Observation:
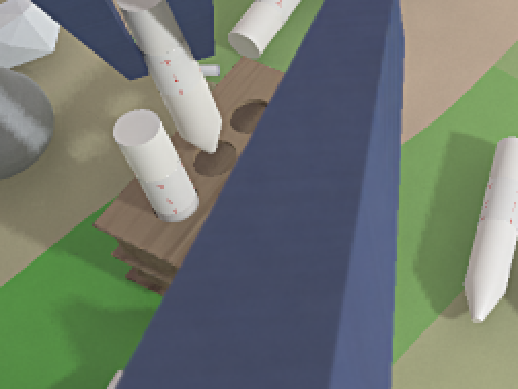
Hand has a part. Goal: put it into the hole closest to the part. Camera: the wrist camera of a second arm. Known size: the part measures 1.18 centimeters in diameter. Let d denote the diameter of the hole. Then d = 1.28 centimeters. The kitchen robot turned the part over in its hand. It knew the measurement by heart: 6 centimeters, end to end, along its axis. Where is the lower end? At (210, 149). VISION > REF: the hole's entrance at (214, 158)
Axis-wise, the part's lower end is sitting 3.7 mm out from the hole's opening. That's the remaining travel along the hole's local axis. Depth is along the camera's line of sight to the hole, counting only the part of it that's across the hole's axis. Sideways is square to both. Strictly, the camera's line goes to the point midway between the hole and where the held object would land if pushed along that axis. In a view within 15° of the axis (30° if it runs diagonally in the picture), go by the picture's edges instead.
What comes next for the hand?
It's lined up and straight, so guide it straight in.
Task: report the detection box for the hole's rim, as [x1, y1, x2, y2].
[191, 140, 237, 176]
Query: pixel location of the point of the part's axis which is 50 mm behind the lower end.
(154, 22)
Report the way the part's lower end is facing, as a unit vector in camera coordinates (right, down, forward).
[0.04, 0.57, 0.82]
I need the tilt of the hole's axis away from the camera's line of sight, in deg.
41 deg
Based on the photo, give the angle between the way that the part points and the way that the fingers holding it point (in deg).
17 deg
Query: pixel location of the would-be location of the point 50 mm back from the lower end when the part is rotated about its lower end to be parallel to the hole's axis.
(153, 23)
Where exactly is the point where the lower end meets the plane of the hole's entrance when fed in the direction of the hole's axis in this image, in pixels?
(214, 157)
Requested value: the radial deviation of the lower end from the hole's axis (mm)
0 mm
